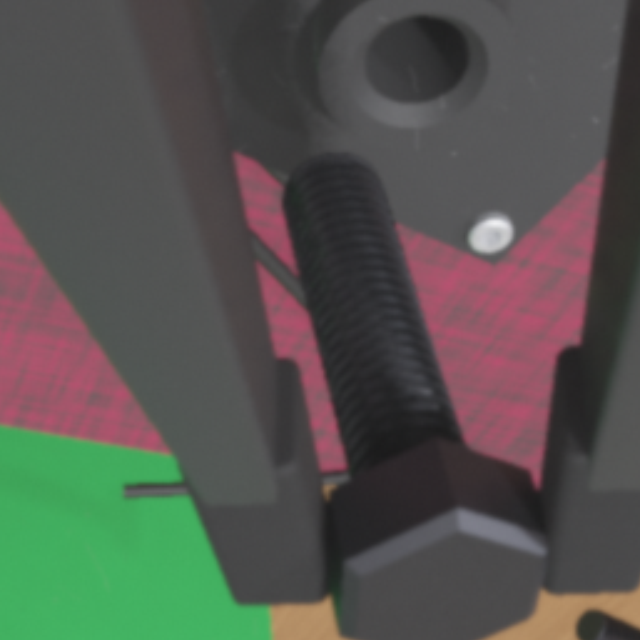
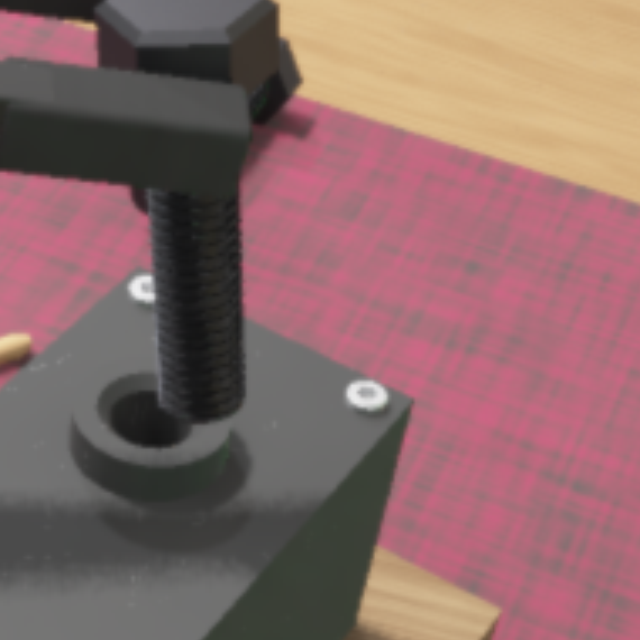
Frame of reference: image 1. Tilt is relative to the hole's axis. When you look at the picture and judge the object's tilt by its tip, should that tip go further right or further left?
The tip should go further right.

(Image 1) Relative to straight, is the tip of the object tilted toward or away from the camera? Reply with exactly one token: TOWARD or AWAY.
AWAY

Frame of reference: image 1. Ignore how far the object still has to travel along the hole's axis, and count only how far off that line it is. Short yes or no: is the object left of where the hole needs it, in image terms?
Yes

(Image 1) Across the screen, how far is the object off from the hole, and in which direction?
11.8 mm to the left

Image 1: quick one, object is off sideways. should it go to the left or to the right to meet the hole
to the right

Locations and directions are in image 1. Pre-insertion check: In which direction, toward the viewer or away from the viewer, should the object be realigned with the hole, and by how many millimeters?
Toward the viewer, 3.8 mm

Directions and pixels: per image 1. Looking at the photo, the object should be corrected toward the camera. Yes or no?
Yes

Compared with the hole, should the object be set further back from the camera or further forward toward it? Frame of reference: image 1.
Further forward
